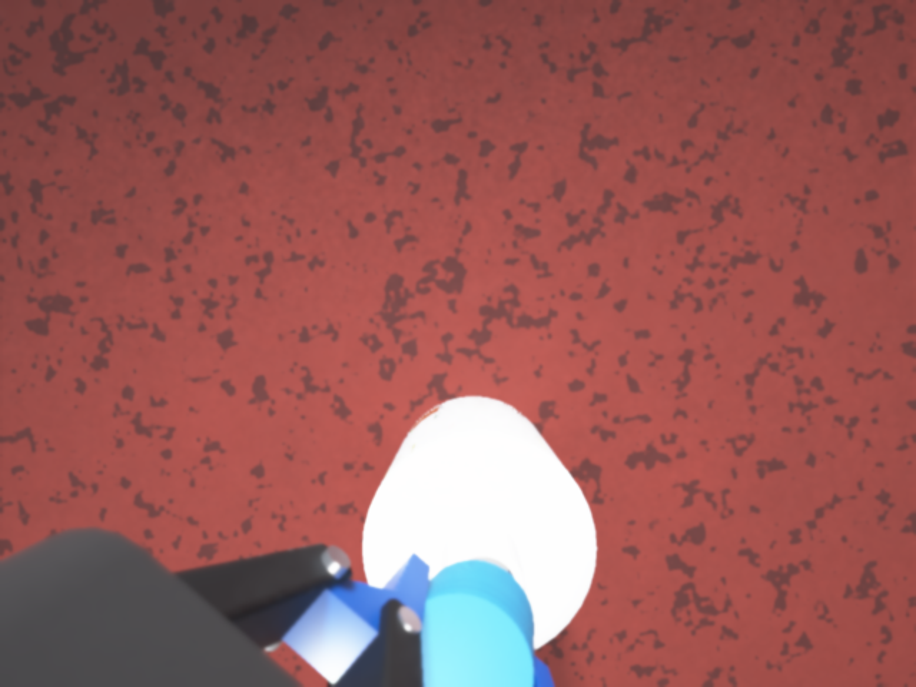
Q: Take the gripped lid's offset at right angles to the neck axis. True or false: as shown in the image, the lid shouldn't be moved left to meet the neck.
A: True

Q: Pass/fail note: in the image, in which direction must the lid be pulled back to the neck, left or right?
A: Right

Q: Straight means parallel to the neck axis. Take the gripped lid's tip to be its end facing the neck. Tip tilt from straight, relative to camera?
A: 7° away from the camera.

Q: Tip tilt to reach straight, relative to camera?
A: 7° toward the camera.

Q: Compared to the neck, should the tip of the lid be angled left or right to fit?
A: Left.

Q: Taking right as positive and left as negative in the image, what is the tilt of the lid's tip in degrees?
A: 9°
